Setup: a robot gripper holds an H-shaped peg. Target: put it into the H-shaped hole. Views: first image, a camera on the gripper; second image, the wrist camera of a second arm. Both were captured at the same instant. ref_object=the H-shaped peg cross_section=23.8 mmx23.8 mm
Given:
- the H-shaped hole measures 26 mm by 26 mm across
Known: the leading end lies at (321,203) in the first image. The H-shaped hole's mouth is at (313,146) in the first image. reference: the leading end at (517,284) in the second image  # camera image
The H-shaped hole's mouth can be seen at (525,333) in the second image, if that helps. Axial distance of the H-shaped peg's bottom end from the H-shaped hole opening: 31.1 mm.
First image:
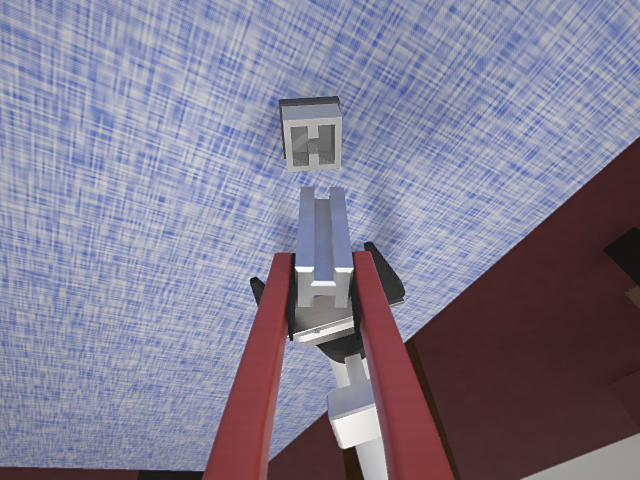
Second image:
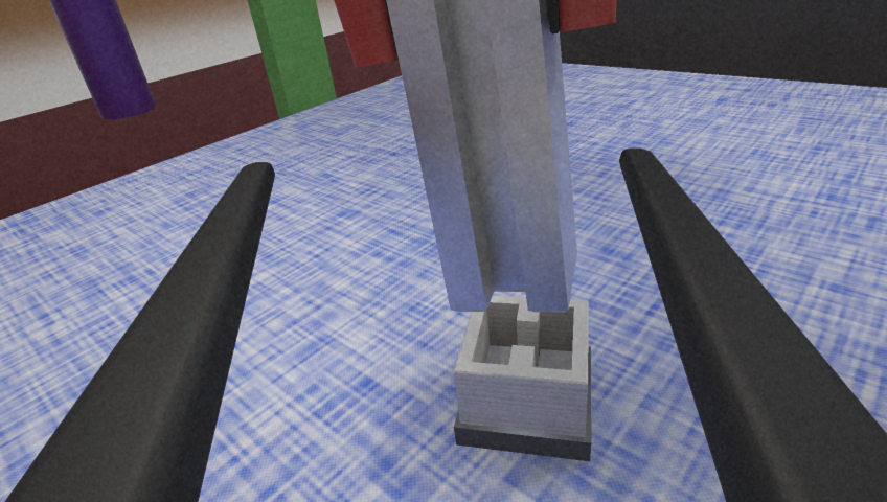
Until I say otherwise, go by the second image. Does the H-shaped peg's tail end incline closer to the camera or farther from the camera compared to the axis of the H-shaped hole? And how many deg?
farther, 5.7°
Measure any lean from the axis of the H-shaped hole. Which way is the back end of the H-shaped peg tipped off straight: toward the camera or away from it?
The back end is tipped away from the camera.
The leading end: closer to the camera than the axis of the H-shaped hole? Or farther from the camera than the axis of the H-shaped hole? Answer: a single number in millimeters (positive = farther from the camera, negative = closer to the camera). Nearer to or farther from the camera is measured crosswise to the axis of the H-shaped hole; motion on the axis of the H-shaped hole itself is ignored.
-20.0
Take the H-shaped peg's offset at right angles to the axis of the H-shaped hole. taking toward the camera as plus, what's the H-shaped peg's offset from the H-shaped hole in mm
+20.0 mm
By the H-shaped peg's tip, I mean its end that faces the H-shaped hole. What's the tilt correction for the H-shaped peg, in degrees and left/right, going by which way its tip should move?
5.0° left
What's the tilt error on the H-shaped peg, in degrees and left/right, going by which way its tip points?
5.0° right
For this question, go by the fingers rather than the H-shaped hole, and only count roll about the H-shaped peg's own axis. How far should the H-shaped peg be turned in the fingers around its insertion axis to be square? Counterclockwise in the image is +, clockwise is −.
3.0°
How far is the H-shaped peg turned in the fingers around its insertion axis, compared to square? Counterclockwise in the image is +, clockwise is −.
-3.0°
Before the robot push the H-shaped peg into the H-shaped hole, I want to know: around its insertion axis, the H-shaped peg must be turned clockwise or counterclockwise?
Counterclockwise
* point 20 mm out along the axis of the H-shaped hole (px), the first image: (316,163)
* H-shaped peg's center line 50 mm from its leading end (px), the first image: (322,261)
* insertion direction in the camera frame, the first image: [-0.11, -0.68, 0.73]
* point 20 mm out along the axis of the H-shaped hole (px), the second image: (523,274)
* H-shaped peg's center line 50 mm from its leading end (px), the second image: (484,43)
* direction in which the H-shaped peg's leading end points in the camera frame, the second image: [0.18, 0.89, 0.42]
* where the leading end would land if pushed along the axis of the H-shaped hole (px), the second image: (521,386)
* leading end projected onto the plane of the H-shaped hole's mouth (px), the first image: (316,174)
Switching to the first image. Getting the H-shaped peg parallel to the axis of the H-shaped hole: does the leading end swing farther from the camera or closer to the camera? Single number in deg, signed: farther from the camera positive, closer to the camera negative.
-5.8
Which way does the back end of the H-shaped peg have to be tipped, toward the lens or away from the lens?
Away from the lens
